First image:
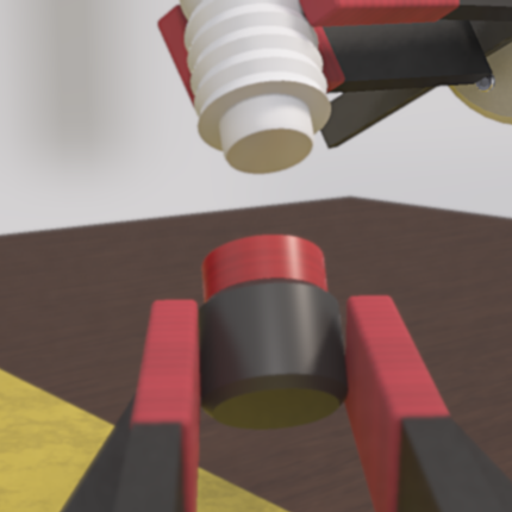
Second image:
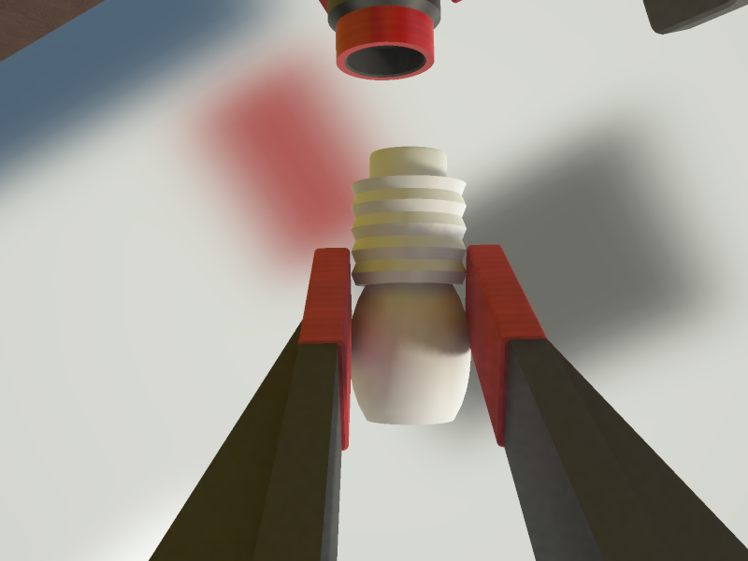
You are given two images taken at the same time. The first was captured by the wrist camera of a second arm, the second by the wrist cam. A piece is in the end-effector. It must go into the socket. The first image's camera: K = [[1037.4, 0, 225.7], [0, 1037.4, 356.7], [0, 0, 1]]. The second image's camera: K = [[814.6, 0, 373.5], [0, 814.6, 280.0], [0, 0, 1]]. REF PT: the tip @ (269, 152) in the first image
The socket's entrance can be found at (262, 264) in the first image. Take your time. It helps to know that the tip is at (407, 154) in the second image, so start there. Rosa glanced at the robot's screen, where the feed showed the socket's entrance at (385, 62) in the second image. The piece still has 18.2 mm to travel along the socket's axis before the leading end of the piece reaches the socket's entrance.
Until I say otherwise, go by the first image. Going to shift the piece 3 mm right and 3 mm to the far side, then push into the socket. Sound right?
Not yet. That move goes the wrong way. Tilt the piece's back end 3.6° right and 2.6° to the far side, pivoting on its tip. Move the piece 3 mm left and 3 mm to the far side. Then push it straight in.
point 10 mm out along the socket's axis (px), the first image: (257, 207)
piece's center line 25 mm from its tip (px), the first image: (247, 21)
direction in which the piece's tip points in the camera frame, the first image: [0.13, 0.94, -0.32]
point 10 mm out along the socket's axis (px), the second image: (386, 112)
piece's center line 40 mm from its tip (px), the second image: (409, 365)
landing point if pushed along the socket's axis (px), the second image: (405, 62)
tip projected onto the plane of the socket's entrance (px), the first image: (279, 254)

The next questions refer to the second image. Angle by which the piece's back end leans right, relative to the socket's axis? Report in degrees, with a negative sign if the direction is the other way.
-1.0

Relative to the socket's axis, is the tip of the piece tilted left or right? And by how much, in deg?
right, 1.0°
